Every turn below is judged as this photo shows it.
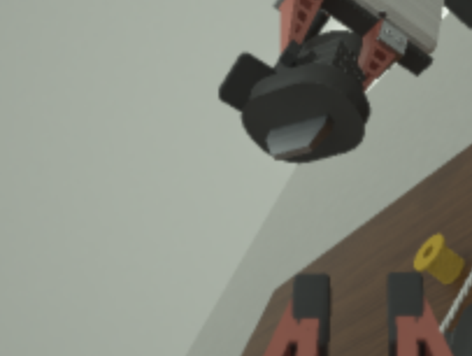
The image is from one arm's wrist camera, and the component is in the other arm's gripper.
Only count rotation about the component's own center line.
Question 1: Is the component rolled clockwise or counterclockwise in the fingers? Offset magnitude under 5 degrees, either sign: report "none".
Clockwise
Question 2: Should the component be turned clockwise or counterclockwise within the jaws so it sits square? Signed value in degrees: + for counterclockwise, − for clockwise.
25
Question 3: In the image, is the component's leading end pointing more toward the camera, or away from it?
Toward
